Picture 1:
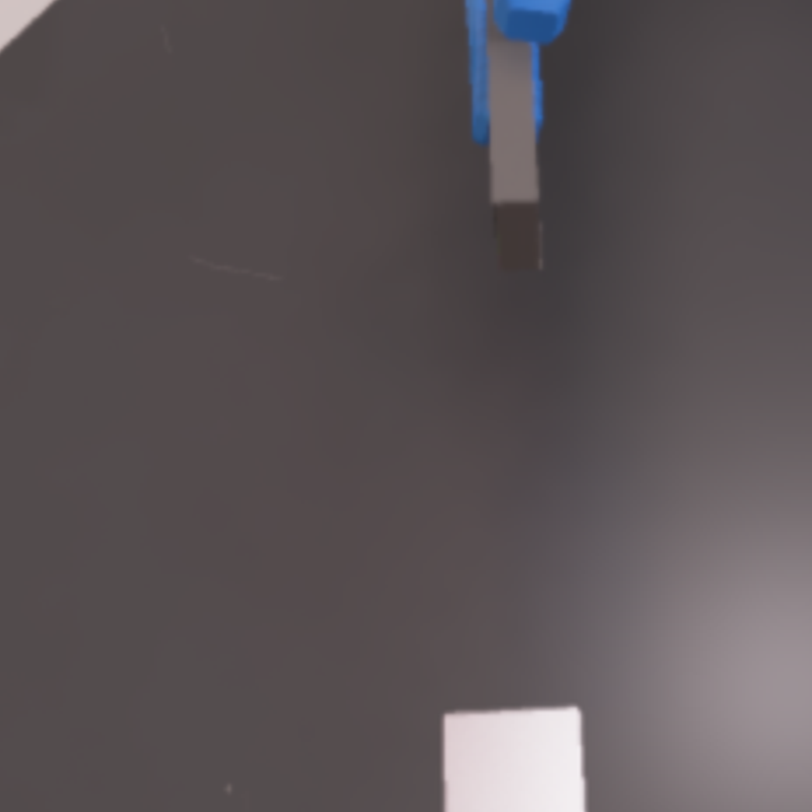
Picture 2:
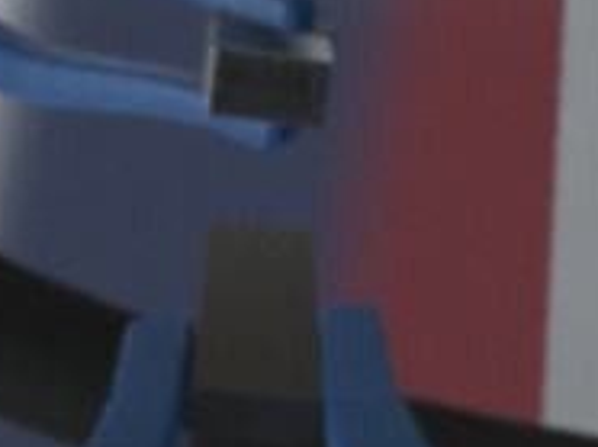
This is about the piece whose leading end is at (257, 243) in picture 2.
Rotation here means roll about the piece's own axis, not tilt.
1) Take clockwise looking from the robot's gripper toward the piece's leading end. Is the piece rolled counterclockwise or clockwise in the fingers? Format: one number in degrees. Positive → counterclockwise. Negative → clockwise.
-12
